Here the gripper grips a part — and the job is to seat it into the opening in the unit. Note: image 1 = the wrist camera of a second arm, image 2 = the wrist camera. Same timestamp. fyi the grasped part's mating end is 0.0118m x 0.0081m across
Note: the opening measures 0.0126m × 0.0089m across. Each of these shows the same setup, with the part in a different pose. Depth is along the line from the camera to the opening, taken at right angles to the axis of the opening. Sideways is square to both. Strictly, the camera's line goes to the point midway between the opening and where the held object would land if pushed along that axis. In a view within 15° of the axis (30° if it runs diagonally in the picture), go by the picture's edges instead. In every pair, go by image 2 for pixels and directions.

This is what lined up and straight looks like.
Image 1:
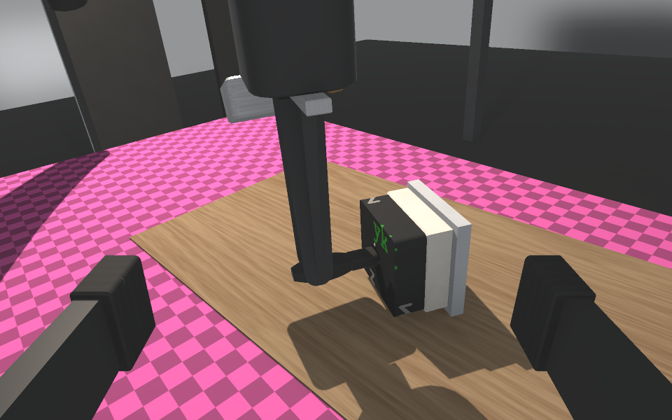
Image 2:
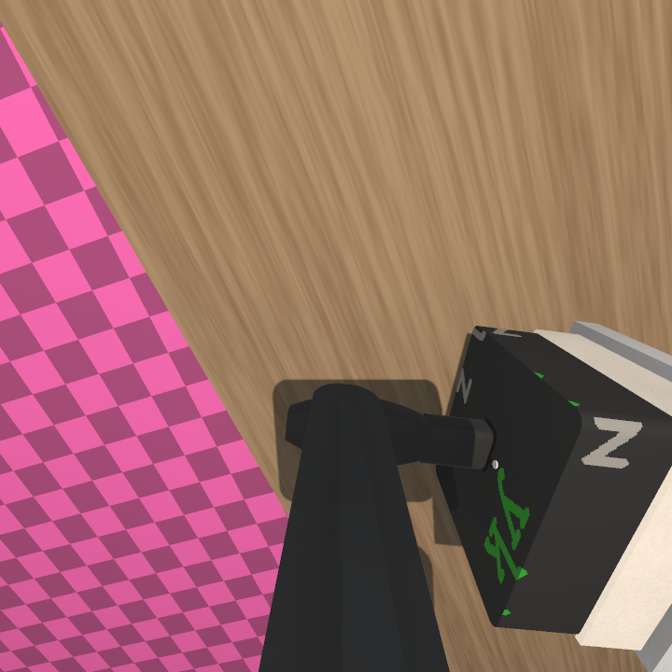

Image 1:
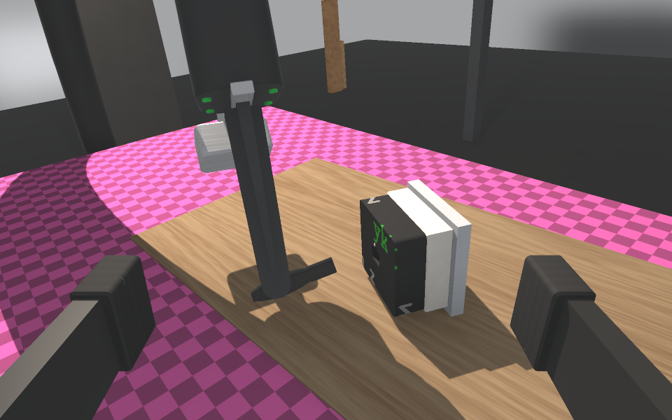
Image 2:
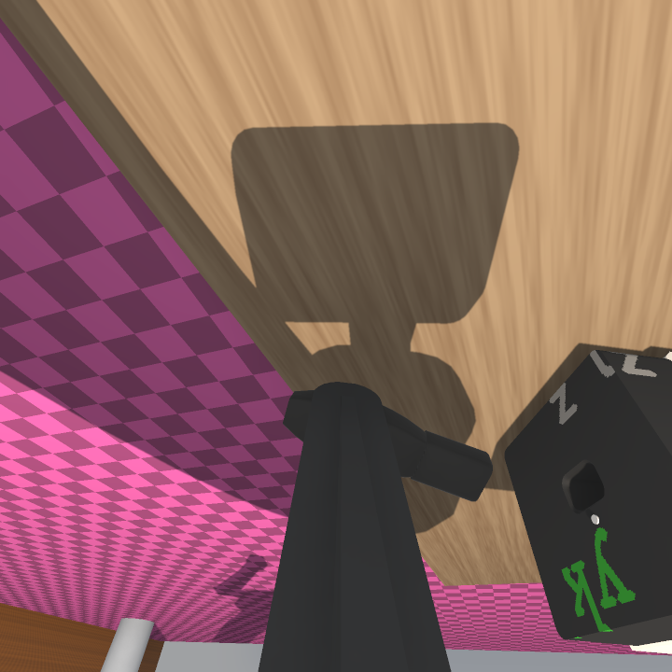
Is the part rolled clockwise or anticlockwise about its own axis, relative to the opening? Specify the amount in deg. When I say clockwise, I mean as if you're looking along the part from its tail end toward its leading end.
24 degrees anticlockwise
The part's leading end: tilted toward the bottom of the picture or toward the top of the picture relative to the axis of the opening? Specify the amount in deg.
13 degrees down
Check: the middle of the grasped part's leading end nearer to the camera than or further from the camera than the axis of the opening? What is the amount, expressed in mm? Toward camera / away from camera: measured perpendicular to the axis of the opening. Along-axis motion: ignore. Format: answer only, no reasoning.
0.2 mm nearer

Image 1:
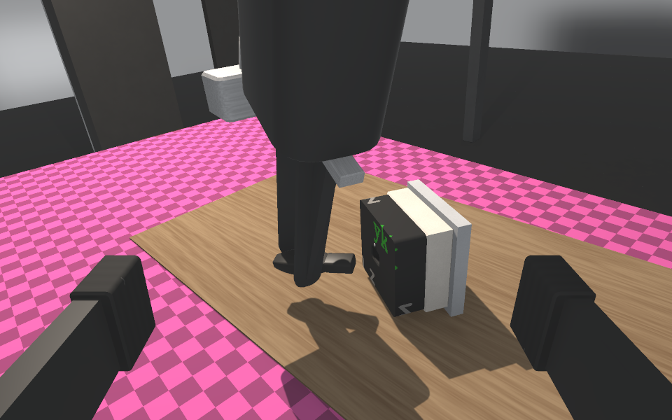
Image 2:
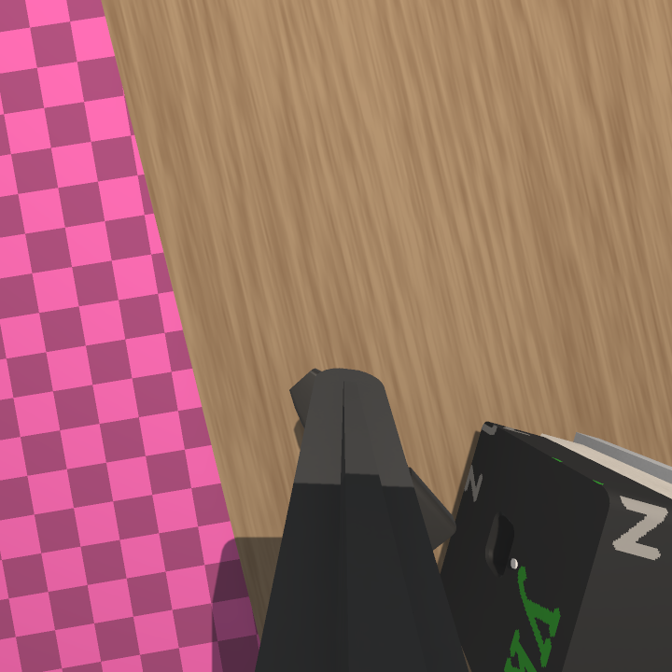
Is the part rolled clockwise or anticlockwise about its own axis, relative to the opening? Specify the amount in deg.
5 degrees clockwise
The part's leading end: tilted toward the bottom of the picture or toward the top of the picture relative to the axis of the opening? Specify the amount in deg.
32 degrees down
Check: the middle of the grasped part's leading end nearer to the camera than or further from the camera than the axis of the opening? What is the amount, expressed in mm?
1.4 mm further

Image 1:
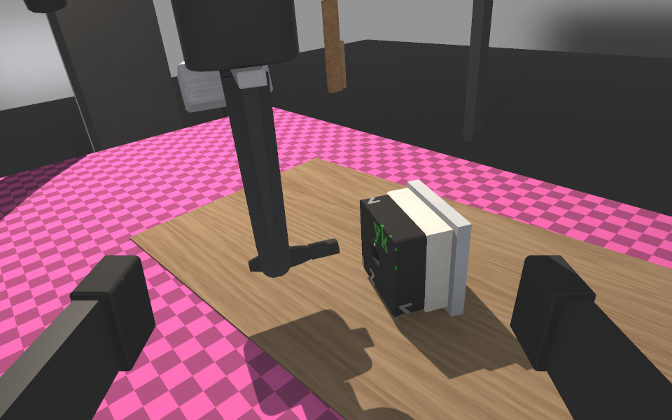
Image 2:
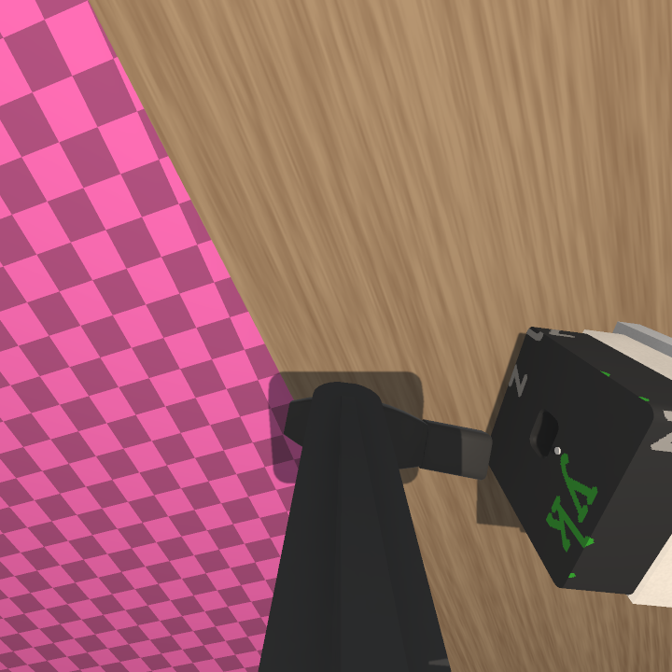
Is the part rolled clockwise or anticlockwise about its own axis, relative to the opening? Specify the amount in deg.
23 degrees anticlockwise
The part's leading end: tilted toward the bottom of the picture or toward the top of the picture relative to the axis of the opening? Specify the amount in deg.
4 degrees down
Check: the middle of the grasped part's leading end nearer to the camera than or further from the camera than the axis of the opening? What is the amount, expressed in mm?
10.9 mm nearer

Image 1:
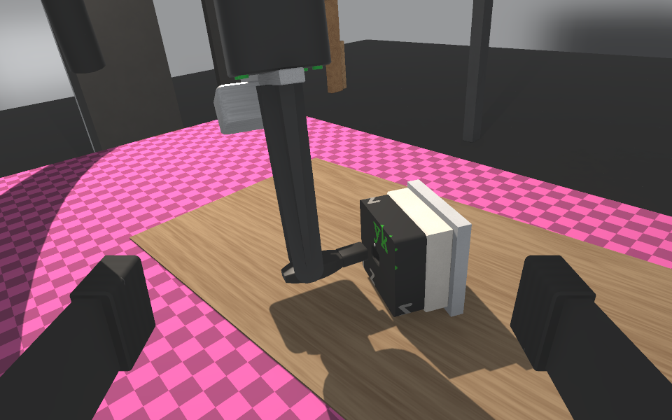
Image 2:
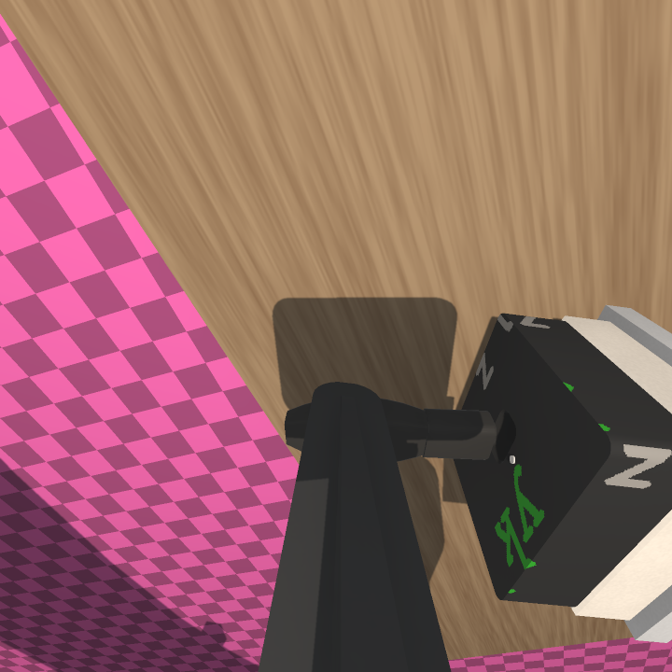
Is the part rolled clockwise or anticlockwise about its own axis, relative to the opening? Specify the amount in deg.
1 degree clockwise
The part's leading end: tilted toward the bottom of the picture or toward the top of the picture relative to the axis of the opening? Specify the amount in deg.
4 degrees up
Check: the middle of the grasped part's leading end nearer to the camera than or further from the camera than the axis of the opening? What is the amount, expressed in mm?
4.5 mm nearer

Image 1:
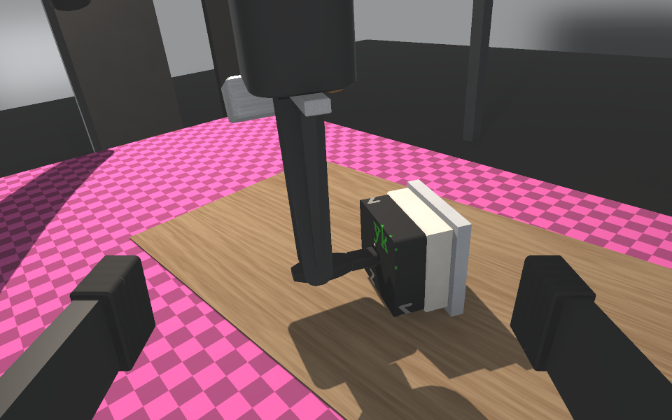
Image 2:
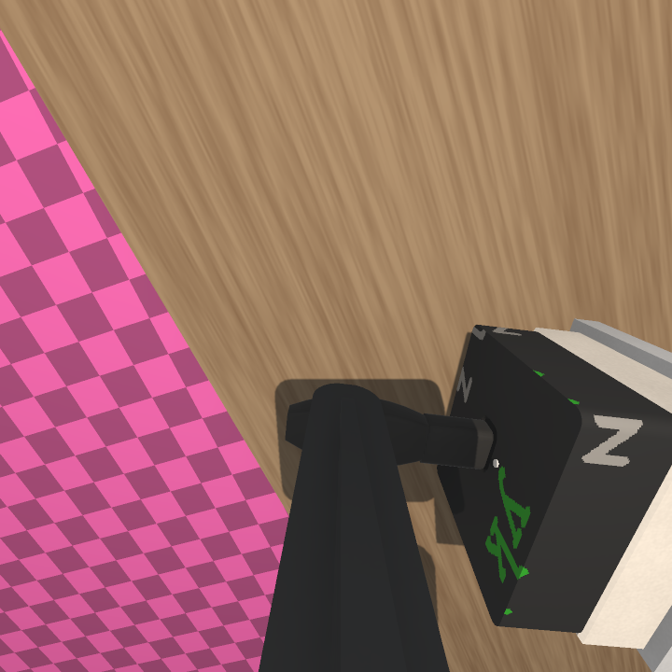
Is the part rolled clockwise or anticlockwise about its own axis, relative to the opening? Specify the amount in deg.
0 degrees
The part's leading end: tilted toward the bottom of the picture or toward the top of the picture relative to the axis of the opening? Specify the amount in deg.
0 degrees
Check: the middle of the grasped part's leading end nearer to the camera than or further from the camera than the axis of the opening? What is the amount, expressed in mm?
0.2 mm further
